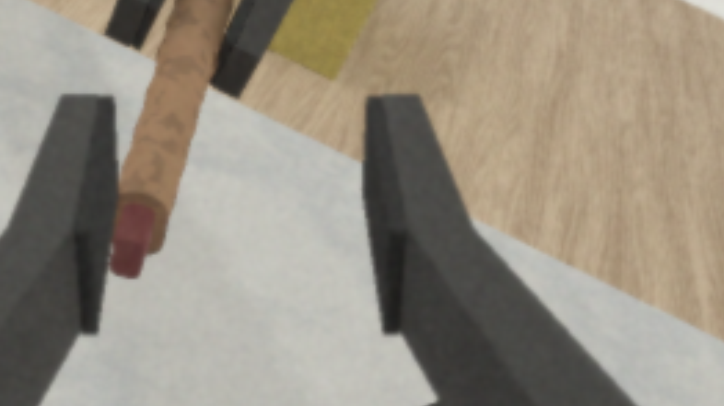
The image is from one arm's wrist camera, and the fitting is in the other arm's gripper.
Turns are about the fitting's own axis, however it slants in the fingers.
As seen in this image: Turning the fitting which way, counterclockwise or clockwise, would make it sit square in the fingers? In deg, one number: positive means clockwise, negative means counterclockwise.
10
